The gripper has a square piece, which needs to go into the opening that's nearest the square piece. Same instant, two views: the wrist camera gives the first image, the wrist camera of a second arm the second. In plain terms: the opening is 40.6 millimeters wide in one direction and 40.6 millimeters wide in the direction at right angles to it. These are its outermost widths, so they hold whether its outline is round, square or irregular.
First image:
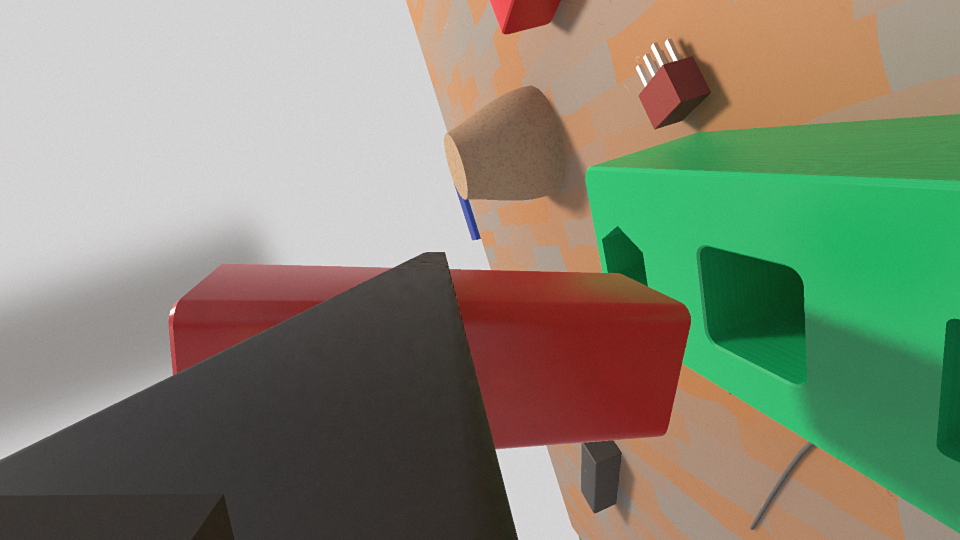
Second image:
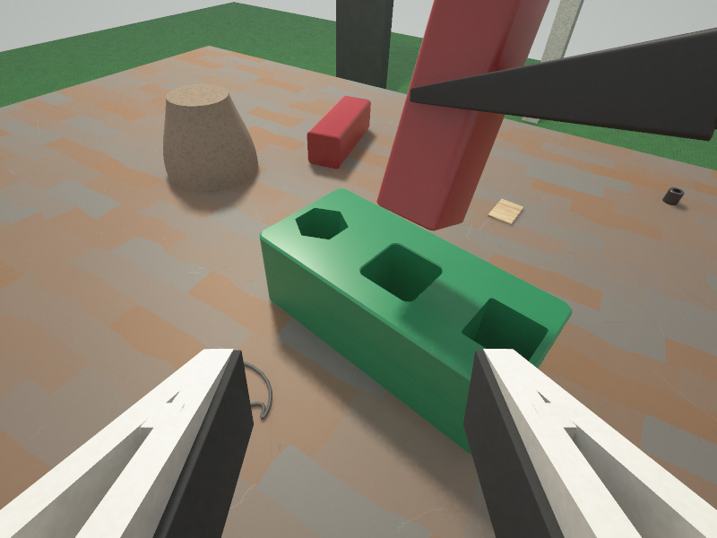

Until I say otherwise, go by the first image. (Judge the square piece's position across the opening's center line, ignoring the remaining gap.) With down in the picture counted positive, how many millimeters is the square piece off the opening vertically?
-2.1 mm
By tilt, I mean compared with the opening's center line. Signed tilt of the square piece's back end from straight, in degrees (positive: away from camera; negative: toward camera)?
-11°
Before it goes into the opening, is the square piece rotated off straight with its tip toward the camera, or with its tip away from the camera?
It's rotated with its tip away from the camera.
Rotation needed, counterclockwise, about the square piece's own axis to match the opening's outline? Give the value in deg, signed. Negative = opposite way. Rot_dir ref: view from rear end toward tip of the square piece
1
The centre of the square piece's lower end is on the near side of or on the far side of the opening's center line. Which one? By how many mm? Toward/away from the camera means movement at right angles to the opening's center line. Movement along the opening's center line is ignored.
near side, 5.3 mm
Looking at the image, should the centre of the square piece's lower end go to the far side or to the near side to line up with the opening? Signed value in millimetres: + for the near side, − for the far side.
-5.3
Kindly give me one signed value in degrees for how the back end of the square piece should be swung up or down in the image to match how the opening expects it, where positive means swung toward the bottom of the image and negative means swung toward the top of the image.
+17°
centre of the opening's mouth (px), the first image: (746, 312)
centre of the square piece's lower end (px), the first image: (639, 348)
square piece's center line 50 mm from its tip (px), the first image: (484, 351)
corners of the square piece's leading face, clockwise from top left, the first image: (617, 274), (693, 311), (666, 437), (599, 375)
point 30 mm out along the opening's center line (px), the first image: (670, 343)
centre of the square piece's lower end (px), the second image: (419, 213)
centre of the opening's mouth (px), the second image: (401, 270)
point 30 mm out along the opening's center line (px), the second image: (407, 232)
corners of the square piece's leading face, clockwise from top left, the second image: (375, 204), (410, 199), (462, 222), (432, 231)
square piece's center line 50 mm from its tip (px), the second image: (450, 123)
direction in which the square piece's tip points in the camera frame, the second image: [-0.25, 0.87, 0.43]
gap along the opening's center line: 42.9 mm
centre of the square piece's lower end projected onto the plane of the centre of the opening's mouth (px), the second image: (410, 268)
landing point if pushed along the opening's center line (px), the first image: (753, 302)
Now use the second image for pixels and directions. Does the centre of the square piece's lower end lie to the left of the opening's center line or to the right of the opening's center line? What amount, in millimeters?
right, 5.1 mm
